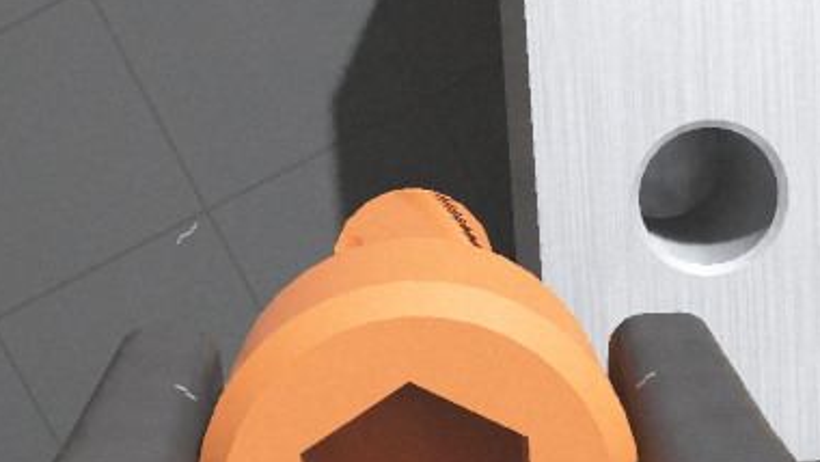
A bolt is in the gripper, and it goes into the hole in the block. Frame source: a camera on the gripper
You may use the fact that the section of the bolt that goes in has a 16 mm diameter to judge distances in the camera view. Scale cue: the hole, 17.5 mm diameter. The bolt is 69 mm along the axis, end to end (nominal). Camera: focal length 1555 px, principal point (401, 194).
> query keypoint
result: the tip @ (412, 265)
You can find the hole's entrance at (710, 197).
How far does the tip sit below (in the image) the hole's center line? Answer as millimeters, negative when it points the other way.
0.4

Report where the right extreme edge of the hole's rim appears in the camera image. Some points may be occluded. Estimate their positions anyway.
(780, 197)

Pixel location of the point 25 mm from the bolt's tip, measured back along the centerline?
(413, 324)

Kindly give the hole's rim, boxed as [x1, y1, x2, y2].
[640, 128, 780, 266]

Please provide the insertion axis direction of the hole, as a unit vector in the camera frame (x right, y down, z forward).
[0.00, -0.15, 0.99]

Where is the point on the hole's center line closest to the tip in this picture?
(791, 261)

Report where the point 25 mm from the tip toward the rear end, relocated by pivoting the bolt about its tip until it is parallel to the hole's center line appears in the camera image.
(413, 324)

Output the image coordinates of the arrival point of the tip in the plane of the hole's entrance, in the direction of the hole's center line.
(410, 201)
